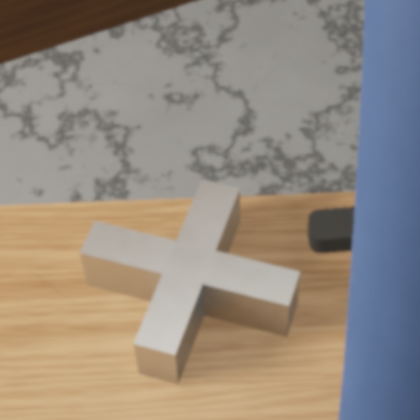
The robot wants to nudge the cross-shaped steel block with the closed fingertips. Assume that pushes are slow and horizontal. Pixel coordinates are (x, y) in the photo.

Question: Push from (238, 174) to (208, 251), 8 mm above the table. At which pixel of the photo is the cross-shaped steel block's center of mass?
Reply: (190, 278)

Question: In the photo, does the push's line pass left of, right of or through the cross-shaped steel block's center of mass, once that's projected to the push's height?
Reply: Through it

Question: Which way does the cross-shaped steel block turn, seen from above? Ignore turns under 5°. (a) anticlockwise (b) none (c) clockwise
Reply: b
